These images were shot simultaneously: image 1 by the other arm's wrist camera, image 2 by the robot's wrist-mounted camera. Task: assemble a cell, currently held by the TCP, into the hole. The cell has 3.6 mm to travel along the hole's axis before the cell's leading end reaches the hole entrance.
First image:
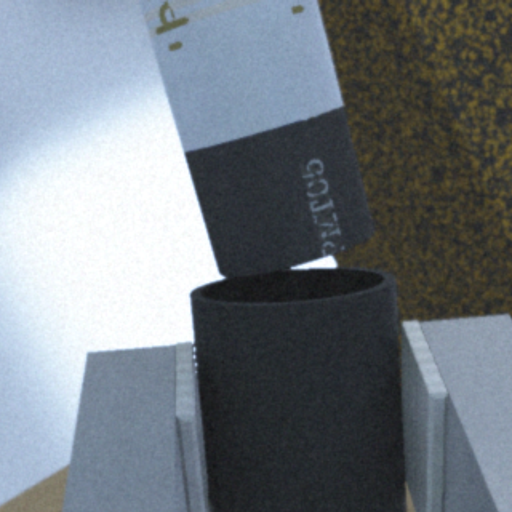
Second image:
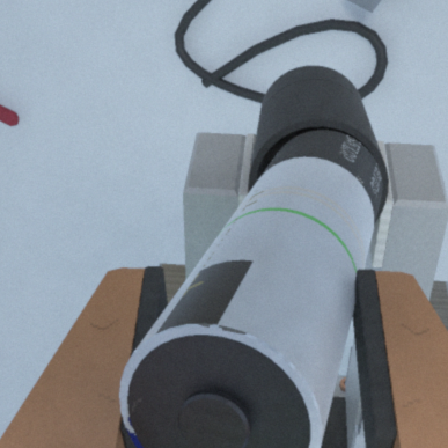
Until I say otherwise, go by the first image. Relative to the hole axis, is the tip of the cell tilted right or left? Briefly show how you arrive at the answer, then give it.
Tip at (296, 254)
20 mm back along its center line: (255, 101)
If it were straight, that would be at (285, 95)
The difference has a component of 30.4 px left
At about 7.99 px/mm, that's 30.4 / 7.99 = 3.8 mm
Its tail end leans asin(3.8 / 20) = 11° that way, so its tip points right
Answer: right
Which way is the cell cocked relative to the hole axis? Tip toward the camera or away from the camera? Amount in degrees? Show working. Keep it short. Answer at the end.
If it were straight, the cell would be seen about 82° from end-on
It's seen about 81° from end-on
Its tail end leans 82 - 81 = 1° toward the camera, so its tip points away from the camera
Answer: away, 1°
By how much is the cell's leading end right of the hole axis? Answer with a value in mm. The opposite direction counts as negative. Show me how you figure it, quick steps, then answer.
Tip at (296, 254), hole at (291, 284)
Gap along the axis ≈ 3.6 mm
Pushed straight in, it lands at (298, 281)
Its miss has a component of 7.2 px right
Scale that way ≈ 7.71 px/mm
Offset = 7.2 / 7.71 = 0.9 mm
Answer: 0.9
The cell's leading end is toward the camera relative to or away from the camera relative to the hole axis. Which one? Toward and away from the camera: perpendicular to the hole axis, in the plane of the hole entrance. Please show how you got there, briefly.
The first image: tip at (296, 254), hole at (291, 284)
The second image: tip at (325, 184), hole at (318, 186)
Let g be the gap along the axis, d the offset away from the first image's camera, and s the offset to the right in the first image
s ≈ 0.9 mm
In the first image it looks 3.9 mm out along the axis: 0.99 g + 0.17 d = 3.9
In the second image it looks -0.3 mm out along the axis: 0.35 g - 0.92 d + 0.2 s = -0.3
Solving: g = 3.6 mm, d = 1.9 mm
Answer: away
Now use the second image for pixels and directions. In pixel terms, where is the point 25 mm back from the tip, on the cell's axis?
(300, 238)
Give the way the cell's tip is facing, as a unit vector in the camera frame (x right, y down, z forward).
[0.25, -0.32, 0.91]
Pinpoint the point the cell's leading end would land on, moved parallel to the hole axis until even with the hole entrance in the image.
(324, 177)
